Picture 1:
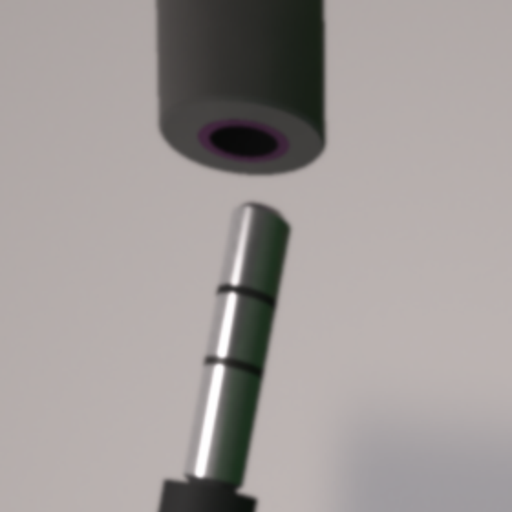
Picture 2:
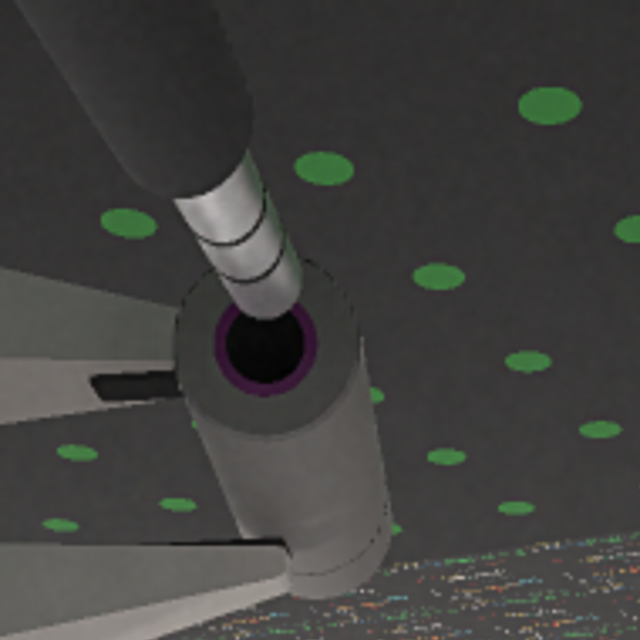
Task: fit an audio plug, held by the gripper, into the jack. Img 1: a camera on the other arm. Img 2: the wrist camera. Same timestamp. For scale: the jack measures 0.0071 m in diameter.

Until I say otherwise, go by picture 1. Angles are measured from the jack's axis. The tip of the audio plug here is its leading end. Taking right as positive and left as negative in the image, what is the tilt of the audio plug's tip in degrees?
11°
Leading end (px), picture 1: (263, 212)
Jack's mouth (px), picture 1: (244, 141)
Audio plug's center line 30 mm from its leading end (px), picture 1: (211, 489)
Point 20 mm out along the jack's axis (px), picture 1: (246, 336)
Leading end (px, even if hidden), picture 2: (267, 281)
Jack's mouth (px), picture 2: (265, 343)
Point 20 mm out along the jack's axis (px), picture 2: (225, 205)
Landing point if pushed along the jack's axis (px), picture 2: (278, 324)
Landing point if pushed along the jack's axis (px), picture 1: (262, 147)
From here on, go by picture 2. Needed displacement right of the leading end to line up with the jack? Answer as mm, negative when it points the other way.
-1.6
